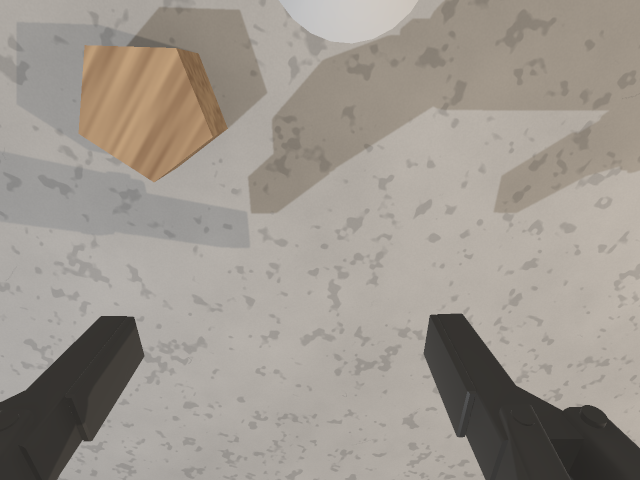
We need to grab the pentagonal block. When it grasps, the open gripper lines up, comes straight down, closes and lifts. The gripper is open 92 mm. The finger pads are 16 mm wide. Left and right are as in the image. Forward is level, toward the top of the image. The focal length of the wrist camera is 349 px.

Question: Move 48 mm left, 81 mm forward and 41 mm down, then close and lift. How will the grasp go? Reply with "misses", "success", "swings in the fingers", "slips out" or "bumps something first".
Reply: success

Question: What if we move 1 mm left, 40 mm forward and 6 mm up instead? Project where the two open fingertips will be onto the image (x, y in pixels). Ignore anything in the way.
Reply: [91, 228] and [446, 227]

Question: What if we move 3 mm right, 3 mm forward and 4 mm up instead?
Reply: [142, 338] and [441, 336]

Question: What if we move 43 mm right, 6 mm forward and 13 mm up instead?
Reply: [270, 348] and [594, 346]

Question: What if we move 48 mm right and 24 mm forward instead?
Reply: [286, 270] and [595, 269]

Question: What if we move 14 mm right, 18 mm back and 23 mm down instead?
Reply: [210, 333] and [437, 332]

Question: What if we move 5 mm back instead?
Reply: [143, 348] and [424, 345]
